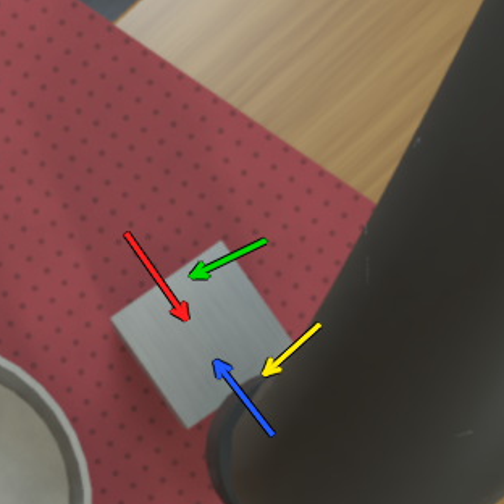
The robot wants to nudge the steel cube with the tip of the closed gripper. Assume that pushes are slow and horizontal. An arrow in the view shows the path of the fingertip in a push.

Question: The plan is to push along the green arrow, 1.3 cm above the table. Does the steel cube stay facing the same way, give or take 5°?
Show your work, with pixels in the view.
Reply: The push goes from (264, 241) to (192, 275).
In the view, it goes mostly left.
The center of mass is at (201, 338).
The push's line passes above the center of mass.
Pushing left, above the center of mass, turns it counterclockwise.
Answer: No
